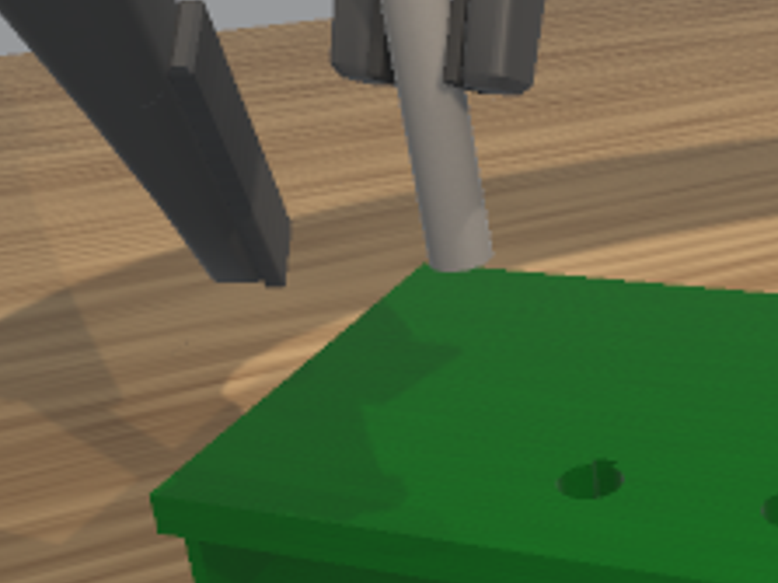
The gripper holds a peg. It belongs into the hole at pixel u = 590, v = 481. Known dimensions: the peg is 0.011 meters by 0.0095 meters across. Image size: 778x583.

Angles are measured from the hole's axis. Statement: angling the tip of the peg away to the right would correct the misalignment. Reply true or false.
false
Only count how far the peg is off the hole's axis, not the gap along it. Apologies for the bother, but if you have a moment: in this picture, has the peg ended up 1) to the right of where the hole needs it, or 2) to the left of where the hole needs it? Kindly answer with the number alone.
2
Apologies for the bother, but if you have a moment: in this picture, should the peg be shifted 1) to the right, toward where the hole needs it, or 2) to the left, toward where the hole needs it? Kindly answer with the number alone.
1
